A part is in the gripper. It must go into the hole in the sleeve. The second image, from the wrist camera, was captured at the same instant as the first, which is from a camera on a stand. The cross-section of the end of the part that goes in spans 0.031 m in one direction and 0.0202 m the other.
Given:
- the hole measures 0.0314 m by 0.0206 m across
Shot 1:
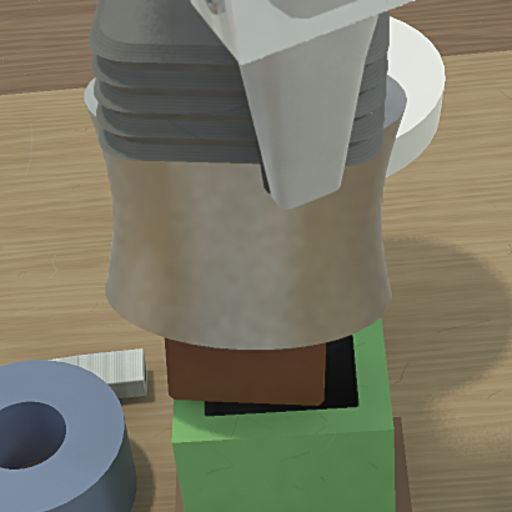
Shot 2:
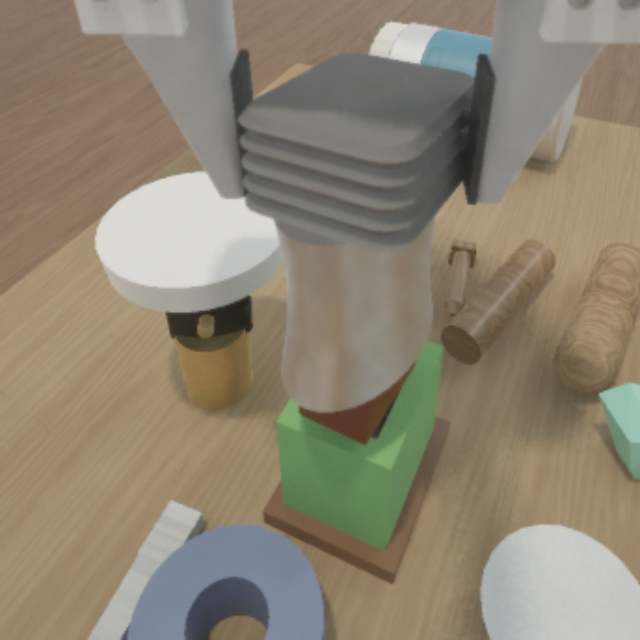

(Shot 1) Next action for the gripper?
Tilt the part's upper end 4° left, pivoting on its bottom. Turn it 4° counterclockwise, as seen from its upper end. Shift the part 6 mm right and 1 mm away from the camera. Then guide it straight in.
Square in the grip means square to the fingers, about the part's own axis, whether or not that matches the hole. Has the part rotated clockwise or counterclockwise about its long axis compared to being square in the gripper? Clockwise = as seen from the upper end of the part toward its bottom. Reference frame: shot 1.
clockwise
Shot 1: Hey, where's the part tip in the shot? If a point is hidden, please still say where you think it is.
[249, 368]
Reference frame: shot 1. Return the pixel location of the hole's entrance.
[280, 374]
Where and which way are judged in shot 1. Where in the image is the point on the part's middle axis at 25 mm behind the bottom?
[247, 277]
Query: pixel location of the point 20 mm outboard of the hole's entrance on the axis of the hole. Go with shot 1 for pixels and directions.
[273, 305]
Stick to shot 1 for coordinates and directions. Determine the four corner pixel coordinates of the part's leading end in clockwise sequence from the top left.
[182, 333], [322, 338], [319, 405], [172, 399]
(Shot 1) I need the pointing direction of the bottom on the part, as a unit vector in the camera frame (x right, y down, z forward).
[0.02, 0.74, 0.68]
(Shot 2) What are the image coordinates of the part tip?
[359, 391]
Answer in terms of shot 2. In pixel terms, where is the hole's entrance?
[365, 381]
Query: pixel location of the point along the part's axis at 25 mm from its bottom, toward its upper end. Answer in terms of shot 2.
[361, 322]
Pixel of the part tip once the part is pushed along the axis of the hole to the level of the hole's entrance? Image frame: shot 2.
[359, 399]
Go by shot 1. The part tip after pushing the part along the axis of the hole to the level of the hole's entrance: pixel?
[250, 379]
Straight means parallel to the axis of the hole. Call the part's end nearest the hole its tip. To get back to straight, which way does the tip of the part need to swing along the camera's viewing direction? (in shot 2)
Away from the camera
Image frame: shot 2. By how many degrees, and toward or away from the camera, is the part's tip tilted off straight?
4 degrees, toward the camera.
